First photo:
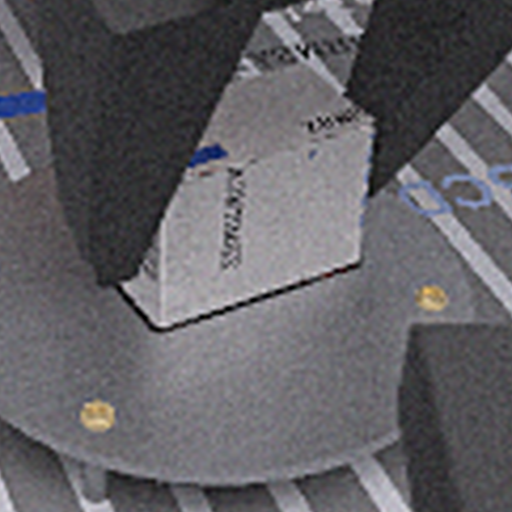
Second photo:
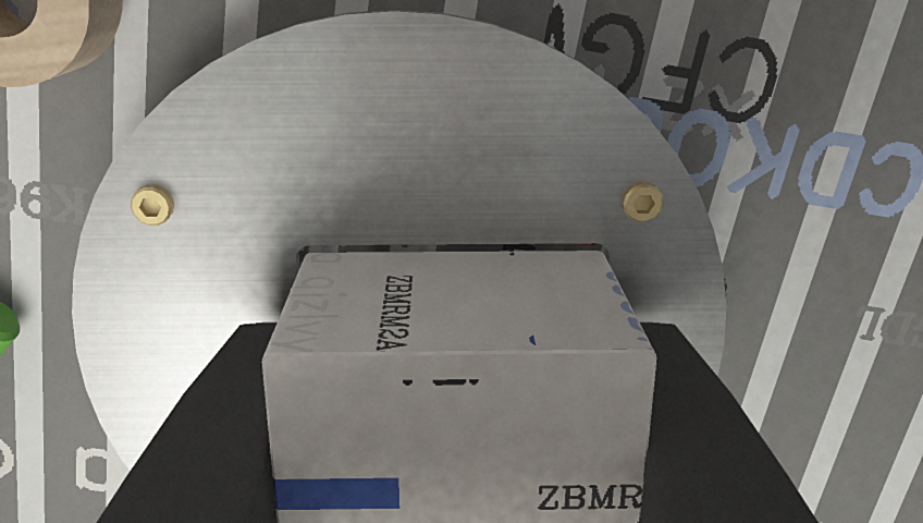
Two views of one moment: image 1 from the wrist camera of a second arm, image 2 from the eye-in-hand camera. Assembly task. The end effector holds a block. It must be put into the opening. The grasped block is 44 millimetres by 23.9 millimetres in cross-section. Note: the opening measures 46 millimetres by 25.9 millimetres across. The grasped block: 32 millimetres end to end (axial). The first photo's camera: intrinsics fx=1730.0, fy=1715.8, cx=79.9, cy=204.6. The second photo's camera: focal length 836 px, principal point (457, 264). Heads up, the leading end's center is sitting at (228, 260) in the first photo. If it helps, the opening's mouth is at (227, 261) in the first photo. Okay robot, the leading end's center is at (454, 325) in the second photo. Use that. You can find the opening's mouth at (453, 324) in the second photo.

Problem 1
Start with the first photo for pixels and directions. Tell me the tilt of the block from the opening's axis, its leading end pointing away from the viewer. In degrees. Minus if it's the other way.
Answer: 0
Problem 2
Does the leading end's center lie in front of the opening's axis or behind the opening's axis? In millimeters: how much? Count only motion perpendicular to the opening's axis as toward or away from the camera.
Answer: behind, 0.2 mm
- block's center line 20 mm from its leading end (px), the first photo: (234, 174)
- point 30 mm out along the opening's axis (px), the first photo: (236, 130)
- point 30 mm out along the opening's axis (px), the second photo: (458, 434)
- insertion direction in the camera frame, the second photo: [-0.02, -0.37, 0.93]
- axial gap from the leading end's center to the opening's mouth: 0.2 mm
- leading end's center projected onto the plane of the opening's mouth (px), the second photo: (454, 324)
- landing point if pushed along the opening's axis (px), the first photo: (228, 261)
